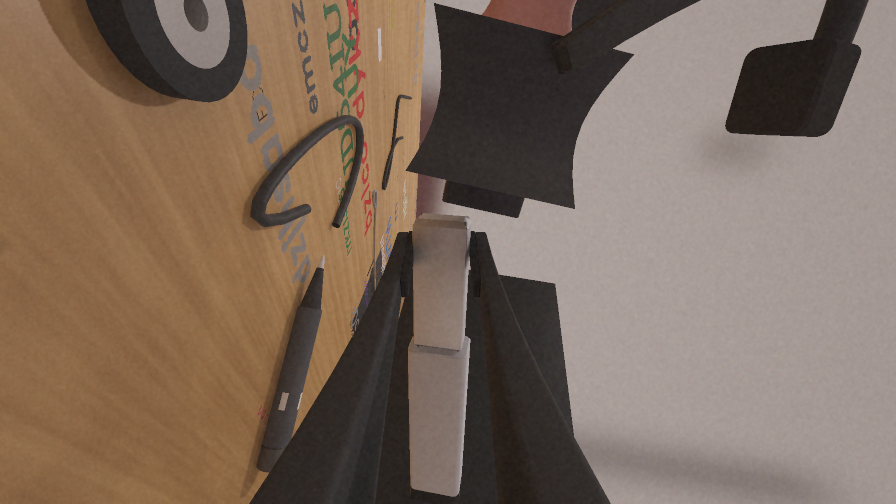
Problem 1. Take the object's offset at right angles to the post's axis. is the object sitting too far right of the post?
yes
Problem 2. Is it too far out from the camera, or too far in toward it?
Too far out from the camera, 5.0 mm.
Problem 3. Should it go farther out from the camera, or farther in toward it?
Farther in toward the camera, 5.0 mm.
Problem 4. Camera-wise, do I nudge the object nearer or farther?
nearer
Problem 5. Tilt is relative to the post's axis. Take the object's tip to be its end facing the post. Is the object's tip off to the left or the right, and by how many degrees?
The left, 11°
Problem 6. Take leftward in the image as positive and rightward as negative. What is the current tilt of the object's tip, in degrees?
11°
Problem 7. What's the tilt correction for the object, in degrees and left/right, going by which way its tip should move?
11° right
